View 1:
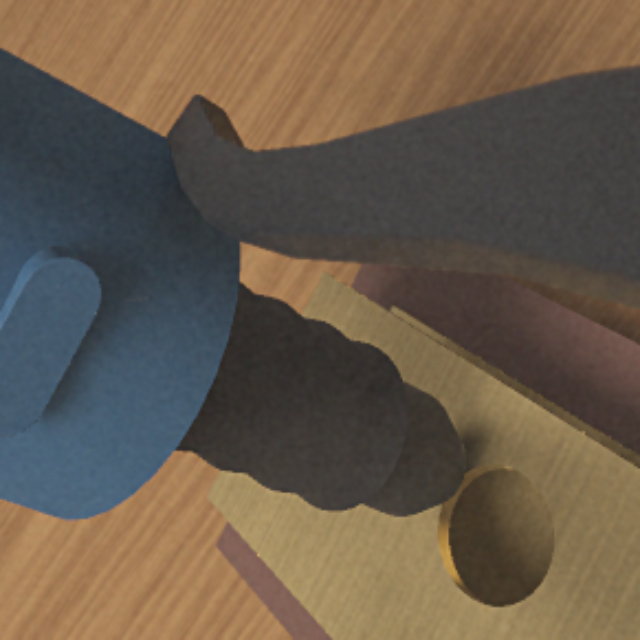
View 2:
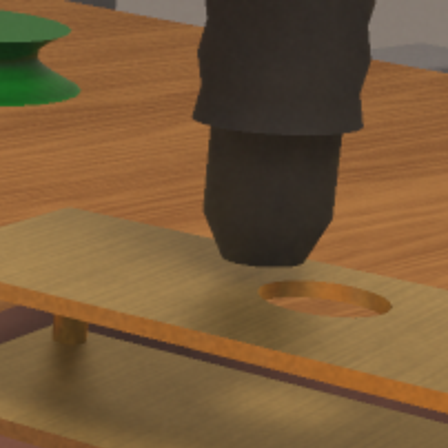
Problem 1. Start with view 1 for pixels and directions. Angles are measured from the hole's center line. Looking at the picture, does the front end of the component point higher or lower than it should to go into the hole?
lower

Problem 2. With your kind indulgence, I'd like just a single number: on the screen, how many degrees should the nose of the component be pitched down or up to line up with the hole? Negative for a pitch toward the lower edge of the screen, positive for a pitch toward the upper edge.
+2°

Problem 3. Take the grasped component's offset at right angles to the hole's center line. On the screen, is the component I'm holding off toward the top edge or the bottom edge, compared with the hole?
top

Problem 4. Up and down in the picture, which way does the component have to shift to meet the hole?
Down

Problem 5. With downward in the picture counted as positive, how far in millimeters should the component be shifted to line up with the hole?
+5.3 mm

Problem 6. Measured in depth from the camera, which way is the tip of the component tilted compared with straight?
Toward the camera

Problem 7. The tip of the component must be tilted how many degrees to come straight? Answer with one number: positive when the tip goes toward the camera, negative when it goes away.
-3°

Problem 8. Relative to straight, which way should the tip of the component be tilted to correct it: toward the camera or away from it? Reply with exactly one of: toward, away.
away

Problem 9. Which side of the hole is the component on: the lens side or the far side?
the far side
